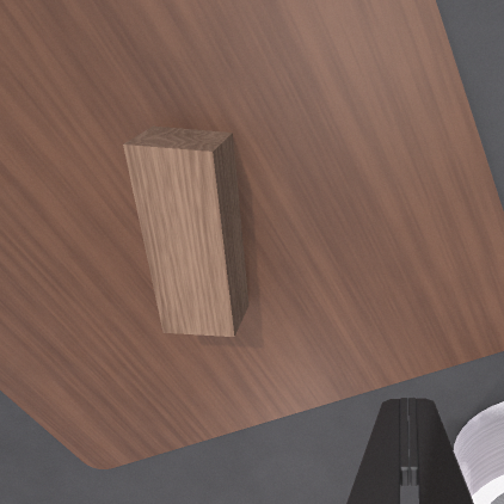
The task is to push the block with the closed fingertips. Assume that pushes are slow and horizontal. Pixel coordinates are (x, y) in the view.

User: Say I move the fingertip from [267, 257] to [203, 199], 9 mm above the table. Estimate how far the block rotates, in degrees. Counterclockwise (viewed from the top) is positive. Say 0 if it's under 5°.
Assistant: 18
